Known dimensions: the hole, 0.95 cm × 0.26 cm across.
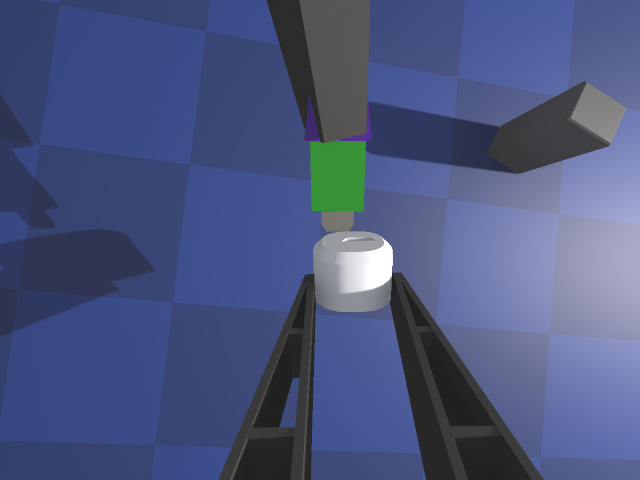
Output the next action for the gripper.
Twist the gripped insert 2° counterclockwise, as seen from its tail end. Move the gripped insert 0.0057 m right. Then guide it straight in.

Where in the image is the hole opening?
(358, 239)

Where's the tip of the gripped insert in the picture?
(337, 230)

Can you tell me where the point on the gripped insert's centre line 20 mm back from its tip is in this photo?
(337, 155)

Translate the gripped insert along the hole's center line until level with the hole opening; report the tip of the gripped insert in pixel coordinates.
(337, 239)
